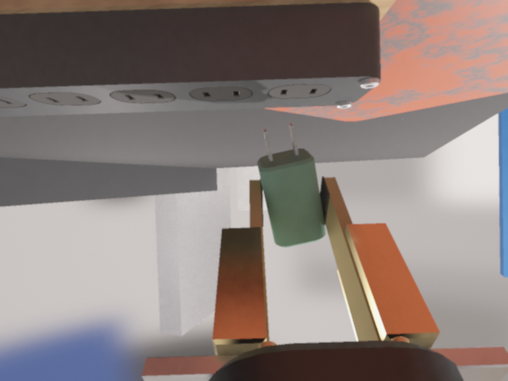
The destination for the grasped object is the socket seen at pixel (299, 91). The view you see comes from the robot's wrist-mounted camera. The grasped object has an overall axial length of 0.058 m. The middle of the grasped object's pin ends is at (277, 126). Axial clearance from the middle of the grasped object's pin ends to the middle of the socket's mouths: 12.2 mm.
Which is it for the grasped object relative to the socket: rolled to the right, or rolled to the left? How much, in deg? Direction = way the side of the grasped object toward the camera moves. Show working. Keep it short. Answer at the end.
Across its tip, its midline runs from (263, 130) to (292, 123)
Matched to the socket, that would run from (263, 130) to (292, 123)
So it's rolled about 0°
Answer: 0°
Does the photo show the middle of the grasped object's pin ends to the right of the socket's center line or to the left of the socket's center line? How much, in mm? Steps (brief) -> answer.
Tip at (277, 126), socket at (299, 91)
Gap along the axis ≈ 12.2 mm
Pushed straight in, it lands at (277, 101)
Its miss has a component of 22.1 px to the left
Scale that way ≈ 2.23 px/mm
Offset = 22.1 / 2.23 = 9.9 mm
Answer: Left, 9.9 mm
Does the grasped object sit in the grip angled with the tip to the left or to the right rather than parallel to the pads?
Left
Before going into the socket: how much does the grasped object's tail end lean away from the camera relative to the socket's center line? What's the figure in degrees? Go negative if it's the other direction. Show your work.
If it were straight, the grasped object would be seen about 81° from end-on
It's seen about 99° from end-on
Its tail end leans 99 - 81 = 18° further from the camera, so its tip points nearer to the camera
Answer: 18
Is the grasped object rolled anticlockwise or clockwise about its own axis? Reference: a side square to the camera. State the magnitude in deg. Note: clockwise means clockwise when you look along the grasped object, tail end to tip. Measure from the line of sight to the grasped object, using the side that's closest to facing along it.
Clockwise, 5°
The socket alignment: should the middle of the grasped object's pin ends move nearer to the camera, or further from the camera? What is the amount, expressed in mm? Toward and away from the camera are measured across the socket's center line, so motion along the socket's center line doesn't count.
Nearer, 13.9 mm
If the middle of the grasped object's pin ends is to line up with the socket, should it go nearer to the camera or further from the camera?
Nearer
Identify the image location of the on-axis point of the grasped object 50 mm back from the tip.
(295, 220)
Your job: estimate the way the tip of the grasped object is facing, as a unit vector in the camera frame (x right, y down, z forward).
[-0.21, -0.92, -0.33]
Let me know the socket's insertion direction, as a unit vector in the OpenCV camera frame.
[-0.03, -1.00, -0.03]
